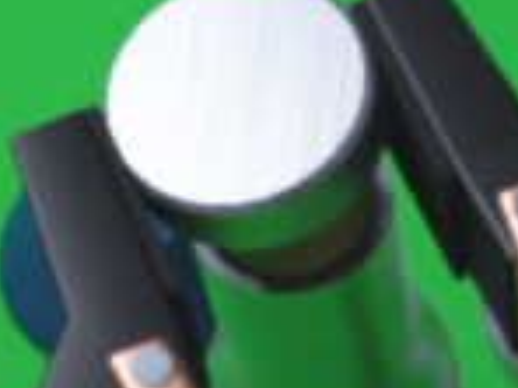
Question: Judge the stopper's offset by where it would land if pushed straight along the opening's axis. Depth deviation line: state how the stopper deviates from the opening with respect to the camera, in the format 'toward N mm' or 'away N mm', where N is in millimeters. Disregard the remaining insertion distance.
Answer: toward 3.3 mm
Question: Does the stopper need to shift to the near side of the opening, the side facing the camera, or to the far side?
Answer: far
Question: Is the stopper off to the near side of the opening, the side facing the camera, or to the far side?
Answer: near
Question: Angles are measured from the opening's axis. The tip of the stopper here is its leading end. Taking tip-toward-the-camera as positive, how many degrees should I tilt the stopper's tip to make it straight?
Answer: 3.8 degrees
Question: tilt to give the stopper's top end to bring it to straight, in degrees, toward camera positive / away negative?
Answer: -3.8°
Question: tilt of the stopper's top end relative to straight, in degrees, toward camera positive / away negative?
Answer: +3.8°
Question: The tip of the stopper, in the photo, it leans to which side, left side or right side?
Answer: right
